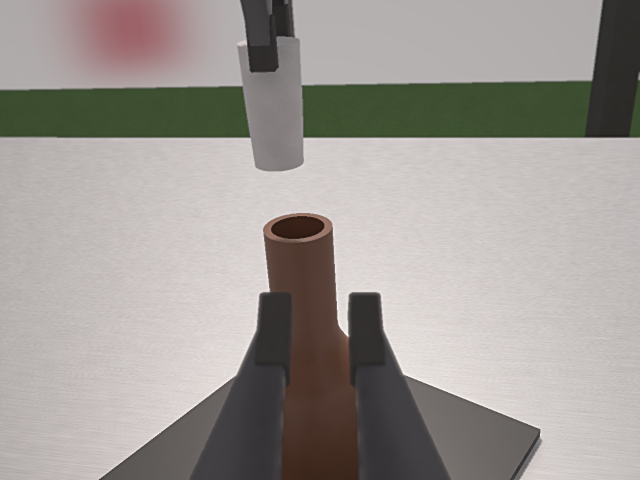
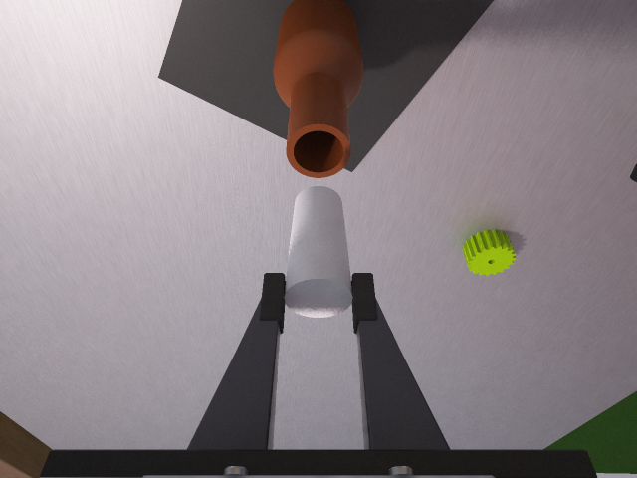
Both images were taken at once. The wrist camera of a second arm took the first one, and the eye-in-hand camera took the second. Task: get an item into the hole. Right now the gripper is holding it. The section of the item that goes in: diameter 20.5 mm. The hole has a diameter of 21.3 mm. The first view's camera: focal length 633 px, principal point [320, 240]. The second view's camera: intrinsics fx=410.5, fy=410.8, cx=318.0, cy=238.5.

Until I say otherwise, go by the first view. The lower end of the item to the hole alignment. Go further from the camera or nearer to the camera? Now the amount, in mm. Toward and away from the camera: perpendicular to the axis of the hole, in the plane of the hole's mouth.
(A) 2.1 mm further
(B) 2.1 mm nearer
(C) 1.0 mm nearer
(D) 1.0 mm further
C
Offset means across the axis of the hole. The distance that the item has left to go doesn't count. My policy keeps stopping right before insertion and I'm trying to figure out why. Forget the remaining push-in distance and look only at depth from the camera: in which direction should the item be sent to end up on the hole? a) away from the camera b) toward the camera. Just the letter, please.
b
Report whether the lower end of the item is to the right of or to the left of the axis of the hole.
left
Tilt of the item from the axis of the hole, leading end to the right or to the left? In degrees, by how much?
0°
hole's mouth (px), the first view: [297, 227]
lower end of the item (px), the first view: [279, 163]
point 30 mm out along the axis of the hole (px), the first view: [291, 154]
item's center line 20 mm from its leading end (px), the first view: [274, 110]
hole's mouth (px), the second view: [318, 152]
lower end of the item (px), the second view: [318, 204]
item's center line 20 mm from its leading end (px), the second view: [318, 242]
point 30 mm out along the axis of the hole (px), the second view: [318, 200]
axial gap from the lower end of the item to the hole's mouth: 26.6 mm
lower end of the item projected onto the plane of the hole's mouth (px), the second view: [318, 162]
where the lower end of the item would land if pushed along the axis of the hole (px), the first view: [285, 227]
